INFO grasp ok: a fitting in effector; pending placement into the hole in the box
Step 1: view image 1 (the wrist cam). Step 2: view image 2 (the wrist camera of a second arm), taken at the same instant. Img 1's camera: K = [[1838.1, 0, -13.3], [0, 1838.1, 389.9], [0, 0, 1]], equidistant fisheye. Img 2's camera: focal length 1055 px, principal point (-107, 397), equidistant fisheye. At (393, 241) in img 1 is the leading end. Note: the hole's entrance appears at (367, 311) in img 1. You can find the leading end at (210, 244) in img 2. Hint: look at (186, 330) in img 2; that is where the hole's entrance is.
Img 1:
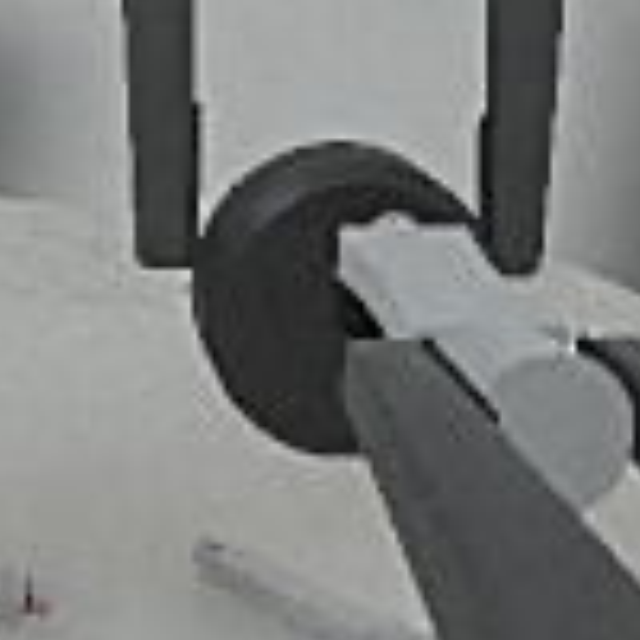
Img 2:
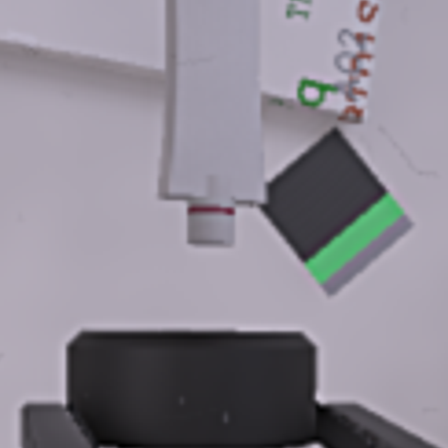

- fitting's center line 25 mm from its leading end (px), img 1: (438, 295)
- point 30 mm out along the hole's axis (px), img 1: (427, 384)
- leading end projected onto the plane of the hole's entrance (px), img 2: (211, 330)
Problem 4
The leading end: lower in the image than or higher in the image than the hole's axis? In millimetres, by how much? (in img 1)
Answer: 11.1 mm higher
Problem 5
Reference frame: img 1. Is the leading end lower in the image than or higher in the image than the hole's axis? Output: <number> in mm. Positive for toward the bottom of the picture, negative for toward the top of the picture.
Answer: -11.1
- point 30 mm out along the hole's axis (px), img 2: (182, 127)
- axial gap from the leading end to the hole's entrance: 11.8 mm
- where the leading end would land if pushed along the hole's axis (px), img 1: (371, 220)
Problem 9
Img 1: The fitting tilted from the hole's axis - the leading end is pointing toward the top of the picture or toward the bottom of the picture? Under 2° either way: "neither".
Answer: neither
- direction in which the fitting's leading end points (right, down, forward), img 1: [0.04, -0.29, 0.96]
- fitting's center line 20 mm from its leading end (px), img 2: (212, 100)
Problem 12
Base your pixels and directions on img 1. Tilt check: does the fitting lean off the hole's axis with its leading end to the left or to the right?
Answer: right
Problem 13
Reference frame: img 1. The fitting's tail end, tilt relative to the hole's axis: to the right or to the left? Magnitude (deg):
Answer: 2.8° left
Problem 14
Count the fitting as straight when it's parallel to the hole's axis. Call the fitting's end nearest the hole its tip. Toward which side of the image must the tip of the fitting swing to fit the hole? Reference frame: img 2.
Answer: Right
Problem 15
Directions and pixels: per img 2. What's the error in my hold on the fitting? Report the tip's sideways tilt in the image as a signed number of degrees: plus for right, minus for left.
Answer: -2.7°
